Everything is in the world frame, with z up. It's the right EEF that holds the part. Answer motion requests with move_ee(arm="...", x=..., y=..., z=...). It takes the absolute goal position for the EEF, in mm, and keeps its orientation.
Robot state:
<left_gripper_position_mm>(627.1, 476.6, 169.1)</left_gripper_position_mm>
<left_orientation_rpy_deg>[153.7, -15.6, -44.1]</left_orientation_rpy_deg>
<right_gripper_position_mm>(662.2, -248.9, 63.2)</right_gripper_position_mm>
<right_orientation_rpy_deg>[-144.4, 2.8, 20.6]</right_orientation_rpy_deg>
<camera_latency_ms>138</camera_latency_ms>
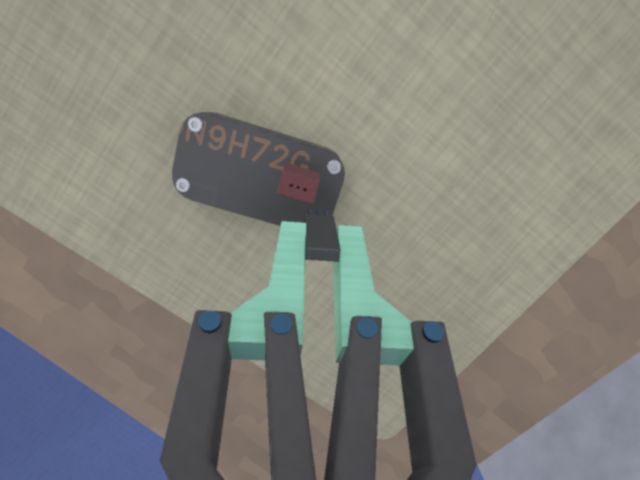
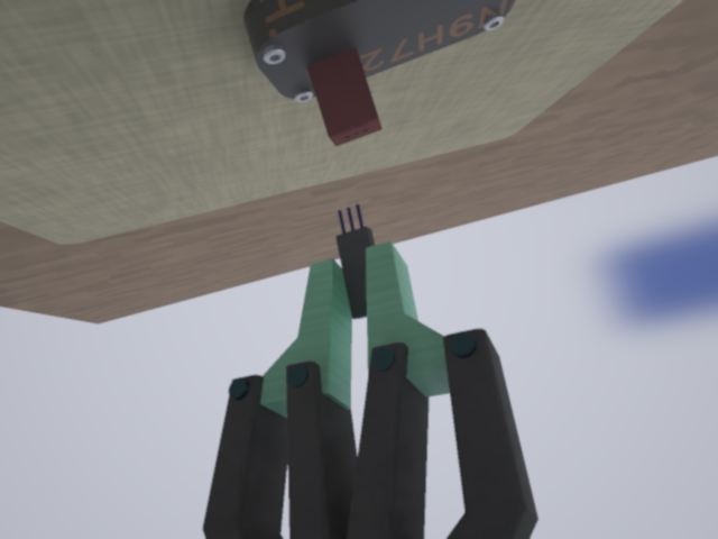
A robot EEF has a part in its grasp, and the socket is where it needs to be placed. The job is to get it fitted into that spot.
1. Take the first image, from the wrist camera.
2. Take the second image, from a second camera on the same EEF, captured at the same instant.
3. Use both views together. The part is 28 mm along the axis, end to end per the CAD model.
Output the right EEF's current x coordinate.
662.2

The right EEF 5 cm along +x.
move_ee(arm="right", x=712.2, y=-248.9, z=63.2)
